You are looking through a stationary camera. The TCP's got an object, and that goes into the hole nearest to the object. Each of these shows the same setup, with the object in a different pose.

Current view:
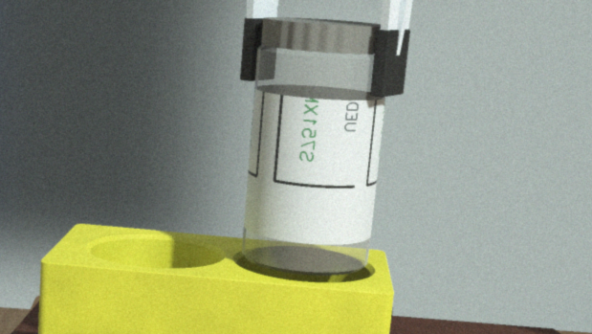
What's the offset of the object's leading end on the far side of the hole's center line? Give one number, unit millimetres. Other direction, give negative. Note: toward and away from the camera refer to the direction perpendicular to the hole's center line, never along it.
0.0

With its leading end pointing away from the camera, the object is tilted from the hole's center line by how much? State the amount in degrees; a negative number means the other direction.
0

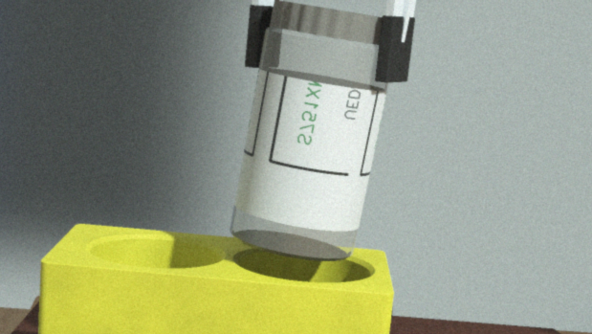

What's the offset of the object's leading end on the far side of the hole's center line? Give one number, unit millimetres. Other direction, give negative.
3.6

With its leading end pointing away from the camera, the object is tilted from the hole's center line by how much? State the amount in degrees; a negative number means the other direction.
-2

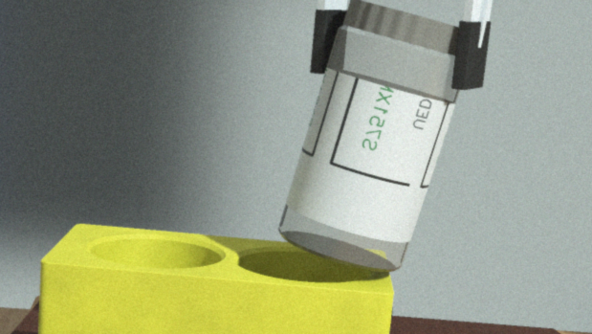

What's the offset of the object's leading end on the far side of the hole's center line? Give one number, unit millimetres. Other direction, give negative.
-7.1

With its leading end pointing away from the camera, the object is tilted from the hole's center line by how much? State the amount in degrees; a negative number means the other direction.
-2

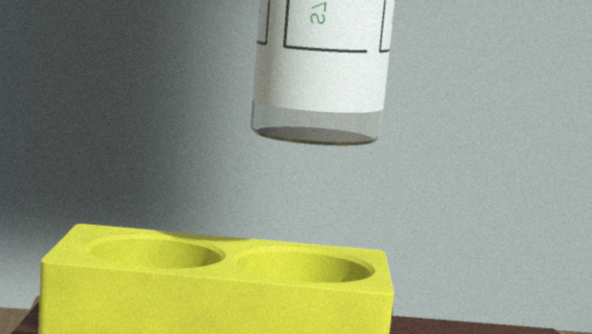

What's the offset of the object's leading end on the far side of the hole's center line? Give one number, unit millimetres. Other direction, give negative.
-1.0

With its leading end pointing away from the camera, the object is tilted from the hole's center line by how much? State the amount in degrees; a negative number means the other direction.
0

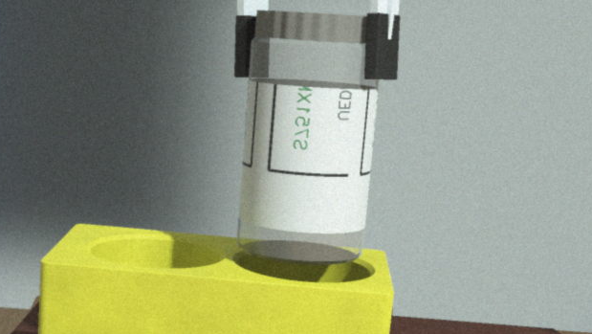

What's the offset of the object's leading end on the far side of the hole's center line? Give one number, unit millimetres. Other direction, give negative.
2.2

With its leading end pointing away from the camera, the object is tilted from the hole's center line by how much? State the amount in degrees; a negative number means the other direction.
-2

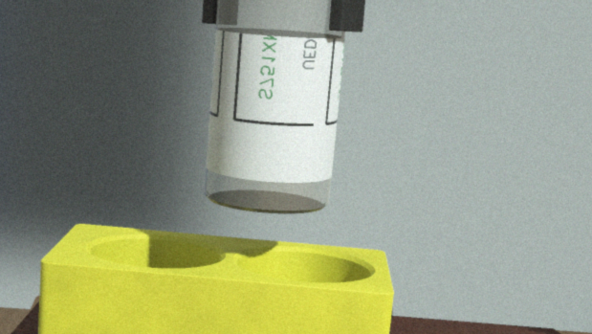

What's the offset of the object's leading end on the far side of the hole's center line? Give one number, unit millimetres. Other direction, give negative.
10.0

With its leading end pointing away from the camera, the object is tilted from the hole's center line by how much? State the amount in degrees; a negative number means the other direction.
0

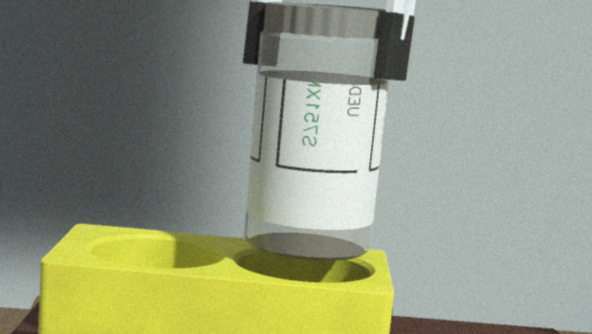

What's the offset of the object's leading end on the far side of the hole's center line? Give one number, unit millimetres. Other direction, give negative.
0.8

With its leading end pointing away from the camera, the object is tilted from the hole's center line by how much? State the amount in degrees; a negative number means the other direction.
0

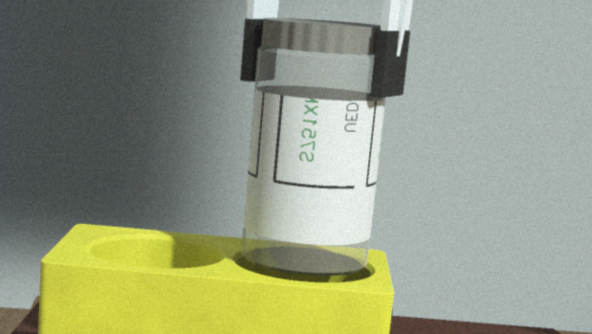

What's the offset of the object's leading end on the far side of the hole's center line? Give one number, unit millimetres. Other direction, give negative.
0.1

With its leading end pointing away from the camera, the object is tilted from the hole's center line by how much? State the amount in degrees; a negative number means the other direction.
0
